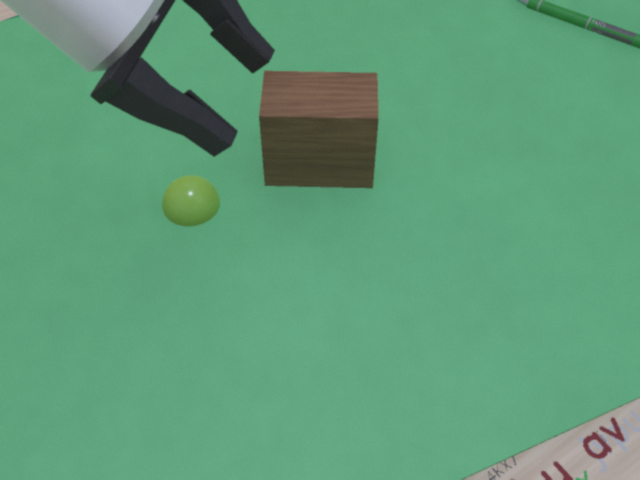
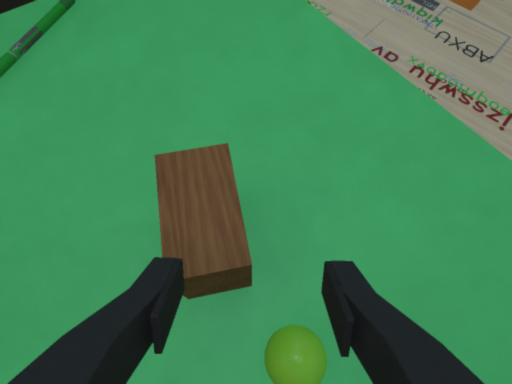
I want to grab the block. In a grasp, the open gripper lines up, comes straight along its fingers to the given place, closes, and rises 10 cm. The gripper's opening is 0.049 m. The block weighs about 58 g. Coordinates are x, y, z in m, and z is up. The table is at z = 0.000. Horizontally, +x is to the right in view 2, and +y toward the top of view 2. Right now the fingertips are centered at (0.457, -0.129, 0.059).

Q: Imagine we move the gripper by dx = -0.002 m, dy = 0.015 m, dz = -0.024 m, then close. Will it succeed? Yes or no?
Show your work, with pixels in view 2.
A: Open fingertips: (194, 250) and (304, 252)
Their height above the table: 0.034 m
Way in: a finger hits the block at (164, 282).
Answer: No
